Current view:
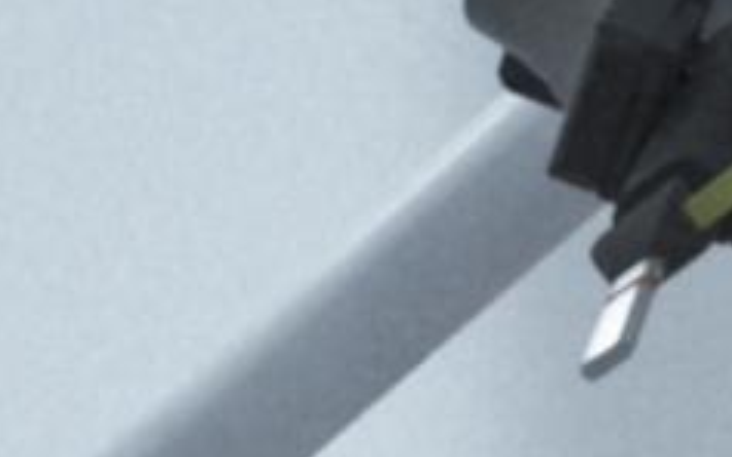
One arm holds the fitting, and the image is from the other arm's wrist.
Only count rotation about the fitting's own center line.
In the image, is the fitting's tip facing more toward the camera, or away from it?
Toward
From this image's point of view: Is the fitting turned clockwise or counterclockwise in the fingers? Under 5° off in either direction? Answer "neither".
Clockwise
